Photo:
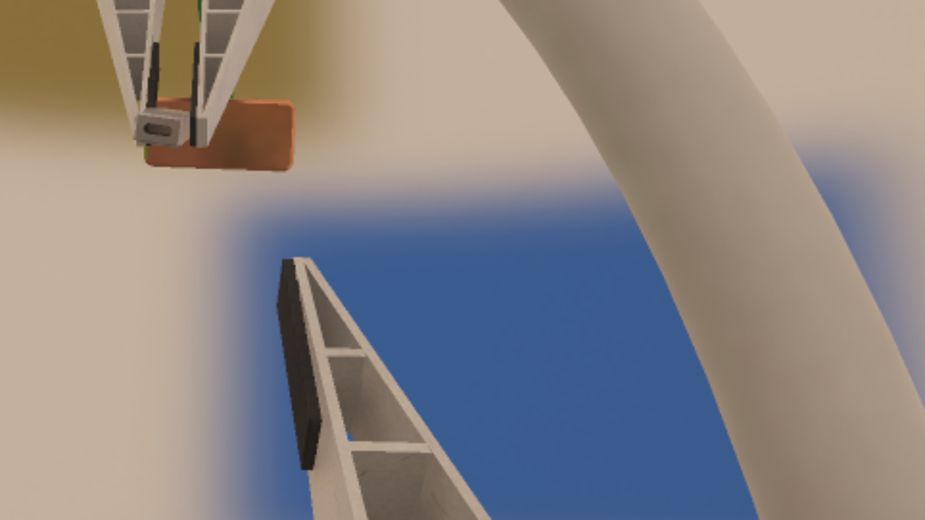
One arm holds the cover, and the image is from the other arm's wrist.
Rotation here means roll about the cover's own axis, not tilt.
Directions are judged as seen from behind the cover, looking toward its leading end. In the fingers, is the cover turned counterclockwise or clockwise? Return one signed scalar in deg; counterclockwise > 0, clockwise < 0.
+7

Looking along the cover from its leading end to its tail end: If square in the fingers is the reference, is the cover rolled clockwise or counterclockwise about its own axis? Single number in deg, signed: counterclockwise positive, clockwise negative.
-7
